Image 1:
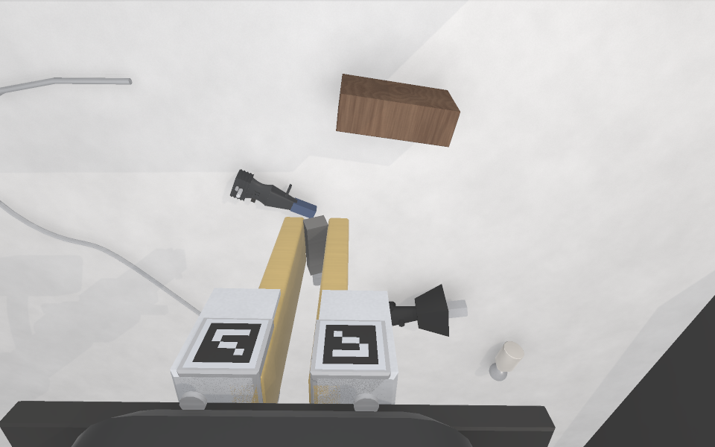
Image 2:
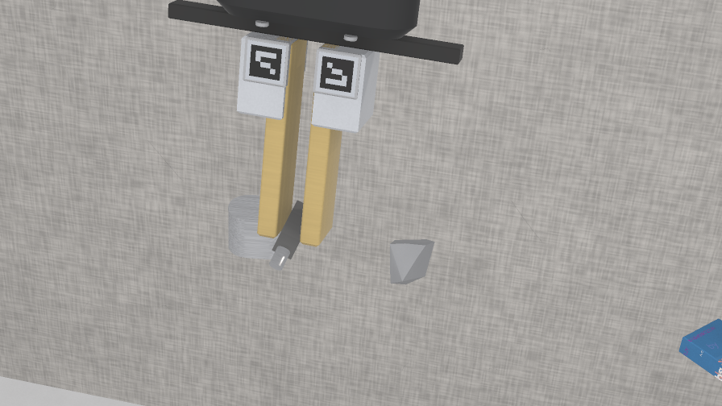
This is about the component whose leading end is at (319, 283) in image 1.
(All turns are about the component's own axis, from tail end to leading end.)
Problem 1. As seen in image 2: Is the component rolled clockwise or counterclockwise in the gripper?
clockwise
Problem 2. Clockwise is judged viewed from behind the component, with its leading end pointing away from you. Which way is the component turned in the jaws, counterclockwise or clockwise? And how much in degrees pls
21° counterclockwise
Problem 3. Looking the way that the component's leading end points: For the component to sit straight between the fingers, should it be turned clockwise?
yes
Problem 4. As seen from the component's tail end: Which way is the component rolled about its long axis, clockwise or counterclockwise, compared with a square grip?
counterclockwise
